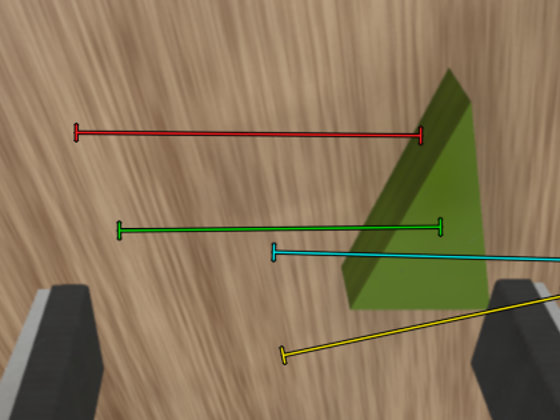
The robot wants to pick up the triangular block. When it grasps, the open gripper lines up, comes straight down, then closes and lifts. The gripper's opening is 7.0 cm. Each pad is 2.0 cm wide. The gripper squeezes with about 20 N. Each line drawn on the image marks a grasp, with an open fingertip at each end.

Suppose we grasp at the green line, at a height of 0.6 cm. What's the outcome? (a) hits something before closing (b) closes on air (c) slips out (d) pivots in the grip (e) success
a
